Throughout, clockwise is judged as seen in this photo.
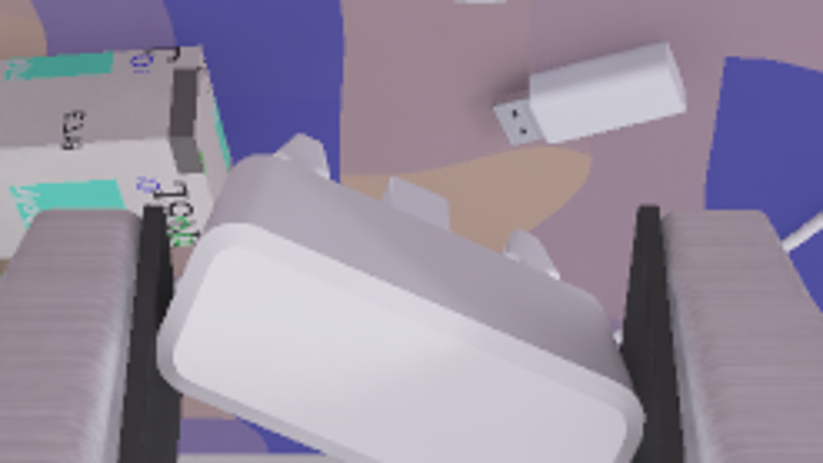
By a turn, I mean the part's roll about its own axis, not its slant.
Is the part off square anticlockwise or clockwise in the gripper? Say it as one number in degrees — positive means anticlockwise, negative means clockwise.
-23.9
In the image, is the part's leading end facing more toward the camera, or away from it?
away
